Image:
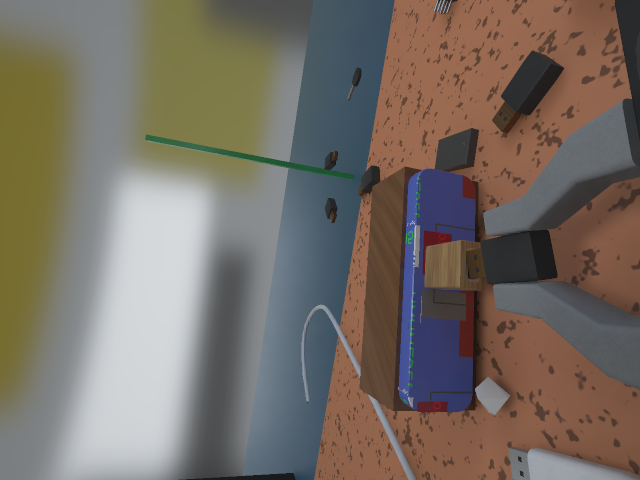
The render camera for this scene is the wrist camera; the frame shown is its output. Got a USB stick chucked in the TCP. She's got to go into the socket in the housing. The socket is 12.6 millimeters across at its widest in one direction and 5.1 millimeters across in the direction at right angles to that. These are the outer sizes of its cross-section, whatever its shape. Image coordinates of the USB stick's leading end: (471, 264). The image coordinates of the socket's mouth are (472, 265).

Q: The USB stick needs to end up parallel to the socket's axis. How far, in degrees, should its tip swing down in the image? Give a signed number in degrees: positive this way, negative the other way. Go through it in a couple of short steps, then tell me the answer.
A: Tip at (471, 264)
30 mm back along its center line: (529, 256)
If it were straight, that would be at (530, 259)
The difference has a component of 3.2 px up in the image
At about 2.83 px/mm, that's 3.2 / 2.83 = 1.1 mm
Its rear end leans asin(1.1 / 30) = 2° that way, so its tip points down in the image
Answer: -2

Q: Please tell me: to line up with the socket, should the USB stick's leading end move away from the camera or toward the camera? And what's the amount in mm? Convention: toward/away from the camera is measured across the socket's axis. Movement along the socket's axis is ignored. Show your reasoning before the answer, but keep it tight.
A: Tip at (471, 264), socket at (472, 265)
Gap along the axis ≈ 0.4 mm
Pushed straight in, it lands at (470, 264)
Its miss has a component of 1.7 px toward the camera
Scale that way ≈ 1.88 px/mm
Offset = 1.7 / 1.88 = 0.9 mm
Answer: away, 0.9 mm

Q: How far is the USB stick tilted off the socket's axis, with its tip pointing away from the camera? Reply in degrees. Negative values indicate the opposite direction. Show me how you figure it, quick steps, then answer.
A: If it were straight, the USB stick would be seen about 41° from end-on
It's seen about 40° from end-on
Its rear end leans 41 - 40 = 1° toward the camera, so its tip points away from the camera
Answer: 1

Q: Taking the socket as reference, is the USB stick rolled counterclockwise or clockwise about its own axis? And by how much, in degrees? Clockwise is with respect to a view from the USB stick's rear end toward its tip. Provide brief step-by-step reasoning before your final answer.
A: Across its tip, its midline runs from (469, 251) to (473, 278)
Matched to the socket, that would run from (471, 251) to (471, 278)
So it's rolled about 10° counterclockwise
Answer: counterclockwise, 10°
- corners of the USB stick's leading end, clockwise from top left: (465, 251), (473, 250), (478, 277), (469, 278)
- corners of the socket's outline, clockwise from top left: (468, 250), (477, 251), (477, 280), (467, 278)
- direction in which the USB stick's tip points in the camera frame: [-0.29, 0.16, 0.94]
